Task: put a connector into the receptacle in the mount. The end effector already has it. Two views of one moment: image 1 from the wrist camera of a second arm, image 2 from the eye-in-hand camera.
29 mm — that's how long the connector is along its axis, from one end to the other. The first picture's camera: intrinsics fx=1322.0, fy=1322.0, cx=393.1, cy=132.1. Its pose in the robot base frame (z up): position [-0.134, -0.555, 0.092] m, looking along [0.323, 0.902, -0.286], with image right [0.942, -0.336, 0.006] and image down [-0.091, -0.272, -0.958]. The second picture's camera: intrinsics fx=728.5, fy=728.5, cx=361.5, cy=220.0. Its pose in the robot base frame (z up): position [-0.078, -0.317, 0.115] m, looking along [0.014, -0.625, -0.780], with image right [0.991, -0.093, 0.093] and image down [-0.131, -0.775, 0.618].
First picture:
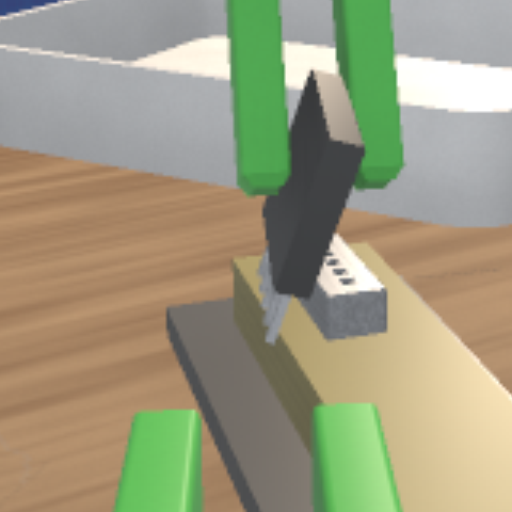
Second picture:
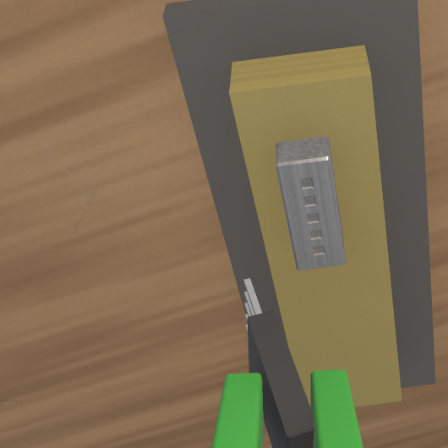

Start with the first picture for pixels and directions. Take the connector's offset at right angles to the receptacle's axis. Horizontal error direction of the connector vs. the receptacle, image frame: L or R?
L
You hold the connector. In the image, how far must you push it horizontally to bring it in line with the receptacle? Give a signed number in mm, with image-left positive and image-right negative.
-9 mm
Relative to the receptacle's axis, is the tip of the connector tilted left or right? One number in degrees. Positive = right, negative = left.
-18.1
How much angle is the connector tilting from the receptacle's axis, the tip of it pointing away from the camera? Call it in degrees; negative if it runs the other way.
+10.0
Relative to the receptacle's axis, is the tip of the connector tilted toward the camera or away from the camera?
Away
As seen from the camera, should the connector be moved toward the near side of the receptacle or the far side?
far
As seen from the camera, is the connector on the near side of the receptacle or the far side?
near
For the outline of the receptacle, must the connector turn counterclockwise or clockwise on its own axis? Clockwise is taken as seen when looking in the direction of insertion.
Counterclockwise
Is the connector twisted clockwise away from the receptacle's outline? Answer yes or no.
Yes
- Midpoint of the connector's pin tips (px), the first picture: x=265, y=306
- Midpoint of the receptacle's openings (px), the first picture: x=332, y=262
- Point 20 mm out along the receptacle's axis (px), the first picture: x=331, y=125
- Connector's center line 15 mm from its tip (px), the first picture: x=301, y=207
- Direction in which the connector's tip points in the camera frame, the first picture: [-0.33, 0.85, 0.40]
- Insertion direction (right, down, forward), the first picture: [-0.01, 0.96, 0.29]
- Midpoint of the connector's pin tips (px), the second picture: x=247, y=304
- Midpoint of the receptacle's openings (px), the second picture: x=312, y=218
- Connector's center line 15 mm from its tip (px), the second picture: x=272, y=378
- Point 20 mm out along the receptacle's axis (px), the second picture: x=318, y=305
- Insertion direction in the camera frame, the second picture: [-0.09, -0.62, 0.78]
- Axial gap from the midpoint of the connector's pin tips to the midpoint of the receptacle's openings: 2 mm
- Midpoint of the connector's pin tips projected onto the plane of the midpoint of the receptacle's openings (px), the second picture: x=248, y=296
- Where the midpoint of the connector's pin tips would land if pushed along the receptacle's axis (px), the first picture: x=265, y=319
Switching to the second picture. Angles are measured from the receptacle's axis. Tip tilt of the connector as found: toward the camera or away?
As found, the tip is tilted 11.9° toward the camera.
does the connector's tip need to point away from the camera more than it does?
yes
